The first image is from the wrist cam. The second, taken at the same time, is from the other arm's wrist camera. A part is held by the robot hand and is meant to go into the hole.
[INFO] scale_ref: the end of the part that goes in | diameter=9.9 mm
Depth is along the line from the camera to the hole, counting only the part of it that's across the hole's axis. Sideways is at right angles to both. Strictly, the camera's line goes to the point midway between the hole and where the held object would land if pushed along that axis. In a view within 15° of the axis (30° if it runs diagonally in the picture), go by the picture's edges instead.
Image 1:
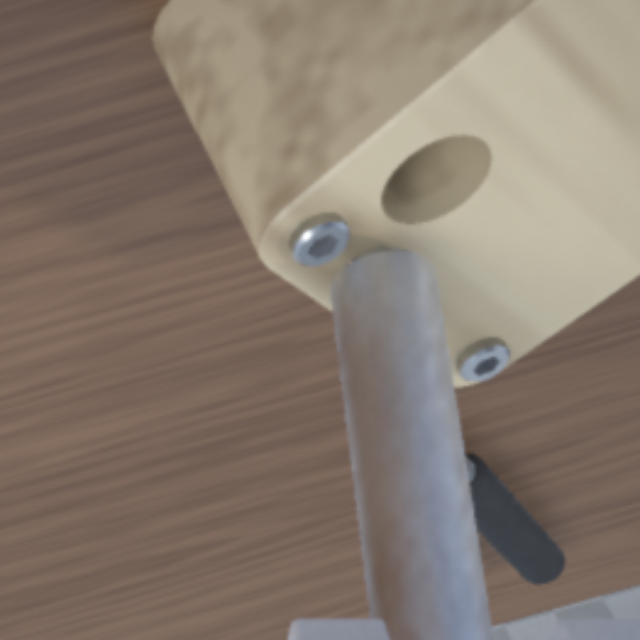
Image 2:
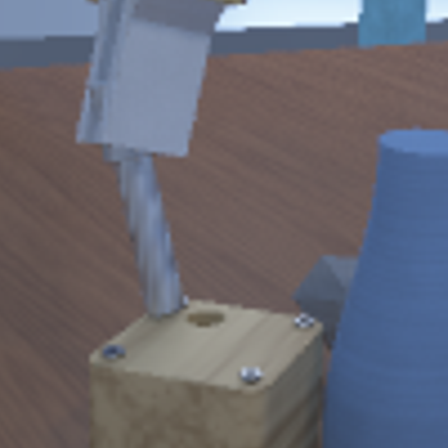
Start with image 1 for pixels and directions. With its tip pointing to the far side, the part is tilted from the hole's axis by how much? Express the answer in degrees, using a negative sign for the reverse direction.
0

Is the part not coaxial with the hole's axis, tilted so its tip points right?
yes

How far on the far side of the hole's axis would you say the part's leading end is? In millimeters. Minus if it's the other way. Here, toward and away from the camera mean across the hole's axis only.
5.9

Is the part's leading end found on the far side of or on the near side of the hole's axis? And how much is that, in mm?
far side, 5.9 mm
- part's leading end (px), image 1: (380, 269)
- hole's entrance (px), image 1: (436, 180)
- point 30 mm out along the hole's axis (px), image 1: (583, 418)
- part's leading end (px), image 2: (167, 314)
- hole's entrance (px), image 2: (206, 318)
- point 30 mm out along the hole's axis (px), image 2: (208, 213)
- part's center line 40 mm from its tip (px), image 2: (135, 171)
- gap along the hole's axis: 1.1 mm
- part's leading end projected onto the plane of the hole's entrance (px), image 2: (167, 318)
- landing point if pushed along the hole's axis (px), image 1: (376, 261)

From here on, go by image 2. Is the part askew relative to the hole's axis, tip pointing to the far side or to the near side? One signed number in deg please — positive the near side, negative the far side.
10

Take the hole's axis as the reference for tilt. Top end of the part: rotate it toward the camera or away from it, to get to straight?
Toward
